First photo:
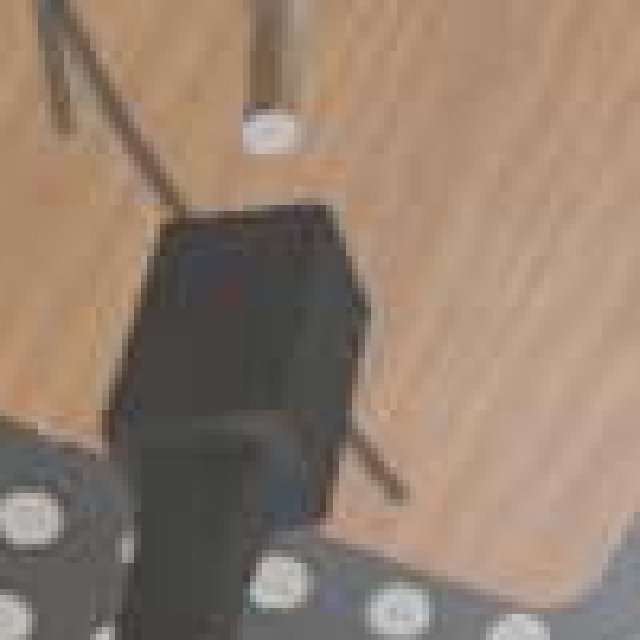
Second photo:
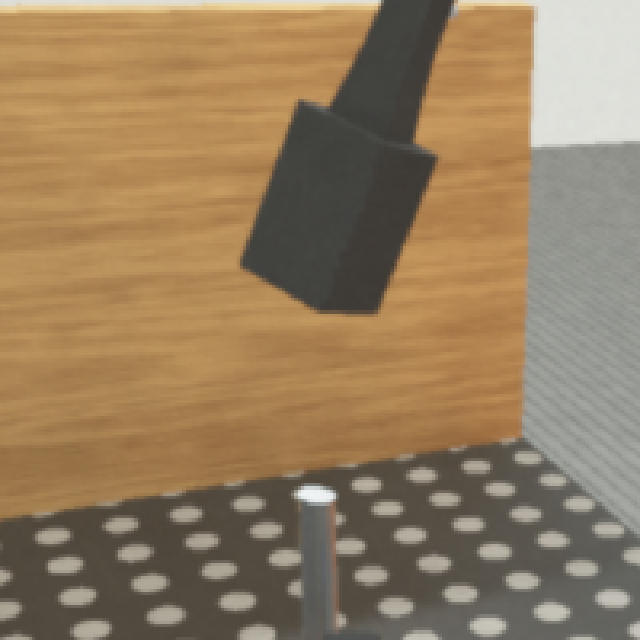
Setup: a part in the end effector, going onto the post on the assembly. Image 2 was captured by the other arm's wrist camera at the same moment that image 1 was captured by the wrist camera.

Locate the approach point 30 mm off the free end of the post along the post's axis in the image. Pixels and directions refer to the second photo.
(310, 302)
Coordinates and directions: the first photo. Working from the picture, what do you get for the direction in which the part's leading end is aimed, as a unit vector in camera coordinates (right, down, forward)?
[0.18, -0.63, 0.75]
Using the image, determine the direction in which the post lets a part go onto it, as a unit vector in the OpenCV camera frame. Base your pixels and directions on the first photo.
[0.02, -0.35, 0.94]
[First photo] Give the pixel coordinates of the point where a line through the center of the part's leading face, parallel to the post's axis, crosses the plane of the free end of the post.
(270, 132)
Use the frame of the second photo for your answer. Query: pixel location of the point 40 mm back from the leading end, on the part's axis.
(413, 15)
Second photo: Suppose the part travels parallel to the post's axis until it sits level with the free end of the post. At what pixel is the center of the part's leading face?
(315, 495)
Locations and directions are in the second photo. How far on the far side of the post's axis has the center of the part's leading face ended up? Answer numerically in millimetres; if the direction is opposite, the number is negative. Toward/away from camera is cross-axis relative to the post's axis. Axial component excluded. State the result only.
-0.1
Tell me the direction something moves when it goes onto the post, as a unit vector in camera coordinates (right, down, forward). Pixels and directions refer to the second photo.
[-0.05, 0.91, 0.42]
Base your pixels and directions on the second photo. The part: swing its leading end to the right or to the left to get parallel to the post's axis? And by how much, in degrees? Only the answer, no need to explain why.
Right, 21.5 degrees
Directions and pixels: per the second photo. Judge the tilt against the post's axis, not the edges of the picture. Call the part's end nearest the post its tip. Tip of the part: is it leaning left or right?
Left.
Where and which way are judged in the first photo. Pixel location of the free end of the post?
(270, 133)
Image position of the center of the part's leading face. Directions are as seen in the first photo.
(267, 266)
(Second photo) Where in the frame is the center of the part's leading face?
(308, 290)
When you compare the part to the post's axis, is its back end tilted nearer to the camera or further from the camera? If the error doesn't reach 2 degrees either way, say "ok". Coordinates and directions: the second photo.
Further
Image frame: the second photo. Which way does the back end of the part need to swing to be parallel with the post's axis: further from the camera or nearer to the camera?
Nearer
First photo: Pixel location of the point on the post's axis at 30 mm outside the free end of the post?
(267, 259)
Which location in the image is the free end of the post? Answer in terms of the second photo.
(316, 495)
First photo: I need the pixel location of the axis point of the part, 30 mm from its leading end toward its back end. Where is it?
(200, 534)
